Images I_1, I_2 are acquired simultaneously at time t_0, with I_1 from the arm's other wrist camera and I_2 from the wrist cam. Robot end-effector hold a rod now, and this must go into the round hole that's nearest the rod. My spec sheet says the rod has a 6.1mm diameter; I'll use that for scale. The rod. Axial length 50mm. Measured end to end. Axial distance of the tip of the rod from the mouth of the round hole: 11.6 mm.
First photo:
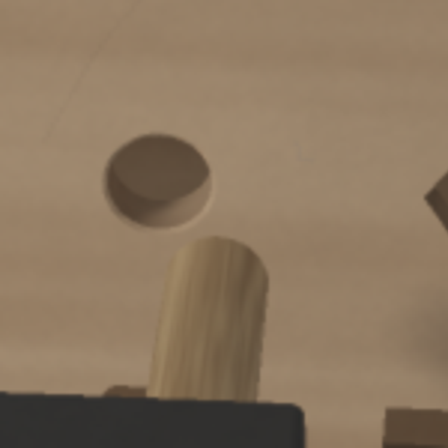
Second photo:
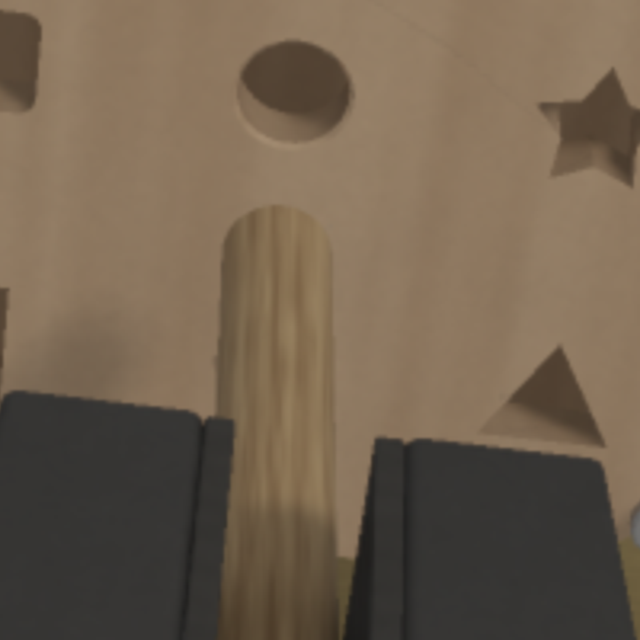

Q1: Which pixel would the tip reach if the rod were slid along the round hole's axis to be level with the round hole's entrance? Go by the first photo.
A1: (222, 190)

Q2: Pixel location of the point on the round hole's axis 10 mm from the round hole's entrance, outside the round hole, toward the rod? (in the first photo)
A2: (151, 263)

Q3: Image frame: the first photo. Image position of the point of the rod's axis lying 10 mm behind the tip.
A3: (205, 367)

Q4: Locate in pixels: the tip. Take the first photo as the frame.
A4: (216, 282)

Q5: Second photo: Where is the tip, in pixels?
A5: (276, 254)

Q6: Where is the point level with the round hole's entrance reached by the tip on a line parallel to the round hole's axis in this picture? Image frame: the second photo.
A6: (282, 154)

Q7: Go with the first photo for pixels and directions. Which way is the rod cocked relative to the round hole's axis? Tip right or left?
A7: Right

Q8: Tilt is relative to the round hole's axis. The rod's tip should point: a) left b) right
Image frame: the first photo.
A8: a

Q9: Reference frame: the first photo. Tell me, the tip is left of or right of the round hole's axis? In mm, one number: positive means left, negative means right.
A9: -3.9

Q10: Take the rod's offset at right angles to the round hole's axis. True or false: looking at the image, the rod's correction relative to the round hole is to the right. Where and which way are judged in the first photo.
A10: False

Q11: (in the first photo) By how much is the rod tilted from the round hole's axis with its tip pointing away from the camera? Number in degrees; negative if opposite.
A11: 0.9

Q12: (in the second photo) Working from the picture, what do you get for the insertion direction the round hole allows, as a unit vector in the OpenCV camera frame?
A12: [0.02, -0.54, 0.84]

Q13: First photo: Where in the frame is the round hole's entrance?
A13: (159, 184)

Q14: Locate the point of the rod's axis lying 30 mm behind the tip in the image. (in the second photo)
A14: (273, 551)

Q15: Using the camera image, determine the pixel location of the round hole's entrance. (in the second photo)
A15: (293, 95)

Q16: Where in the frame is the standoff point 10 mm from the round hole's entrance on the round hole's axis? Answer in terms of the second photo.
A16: (289, 178)

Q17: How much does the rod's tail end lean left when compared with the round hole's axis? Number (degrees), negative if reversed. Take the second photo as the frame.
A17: -1.1
